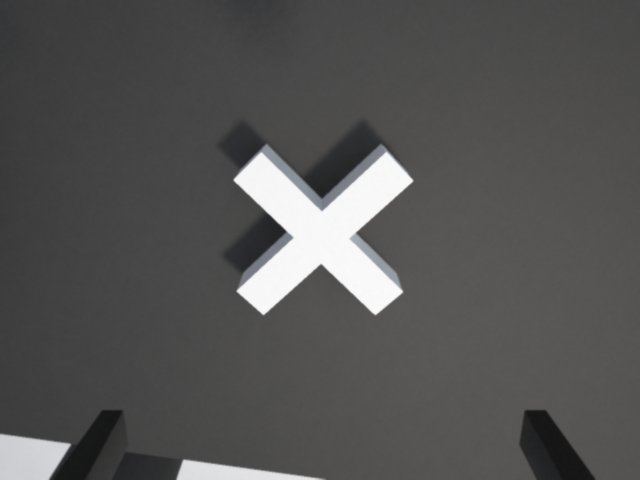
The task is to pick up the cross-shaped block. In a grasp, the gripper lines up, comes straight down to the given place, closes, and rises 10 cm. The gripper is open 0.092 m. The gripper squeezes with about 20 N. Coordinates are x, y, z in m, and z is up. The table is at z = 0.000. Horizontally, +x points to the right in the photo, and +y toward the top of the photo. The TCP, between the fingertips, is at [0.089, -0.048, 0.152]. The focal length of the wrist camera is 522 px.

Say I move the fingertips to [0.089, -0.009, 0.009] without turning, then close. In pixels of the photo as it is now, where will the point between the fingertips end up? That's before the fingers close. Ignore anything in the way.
[323, 148]

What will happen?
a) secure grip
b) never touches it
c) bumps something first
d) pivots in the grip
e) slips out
e

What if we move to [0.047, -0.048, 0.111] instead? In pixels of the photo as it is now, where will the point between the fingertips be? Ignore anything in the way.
[184, 336]

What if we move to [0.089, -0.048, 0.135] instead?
[322, 382]

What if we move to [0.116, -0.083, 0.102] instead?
[398, 412]
